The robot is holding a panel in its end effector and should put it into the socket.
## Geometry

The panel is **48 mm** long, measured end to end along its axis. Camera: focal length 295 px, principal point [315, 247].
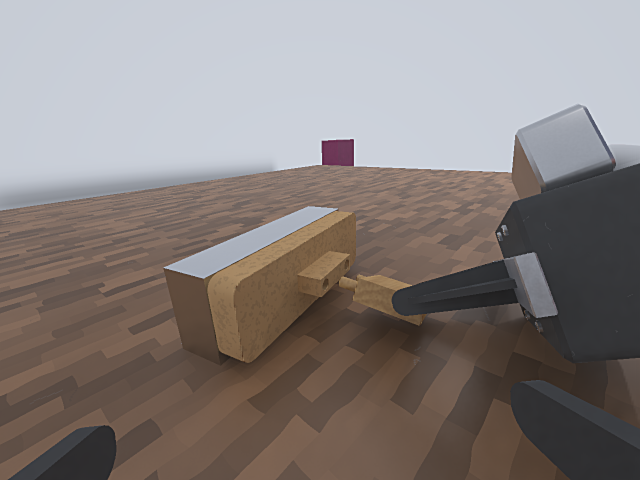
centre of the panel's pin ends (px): [349, 279]
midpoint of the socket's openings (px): [336, 274]
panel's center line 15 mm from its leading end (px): [371, 287]
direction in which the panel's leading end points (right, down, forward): [-0.86, -0.27, 0.43]
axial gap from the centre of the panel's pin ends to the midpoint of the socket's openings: 0.0090 m
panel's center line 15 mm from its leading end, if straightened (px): [372, 284]
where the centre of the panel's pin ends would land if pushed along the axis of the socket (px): [336, 277]
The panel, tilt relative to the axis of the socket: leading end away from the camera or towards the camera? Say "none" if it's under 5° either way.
none
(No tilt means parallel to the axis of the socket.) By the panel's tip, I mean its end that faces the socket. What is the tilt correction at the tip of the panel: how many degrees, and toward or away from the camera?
3° away from the camera
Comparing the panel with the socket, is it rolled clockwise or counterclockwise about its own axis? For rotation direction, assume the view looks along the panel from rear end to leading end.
clockwise
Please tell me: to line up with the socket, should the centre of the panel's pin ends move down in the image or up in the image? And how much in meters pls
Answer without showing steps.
0.0021 m up
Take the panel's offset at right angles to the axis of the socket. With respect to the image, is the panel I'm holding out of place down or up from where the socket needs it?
down
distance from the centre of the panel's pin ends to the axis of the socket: 0.0022 m
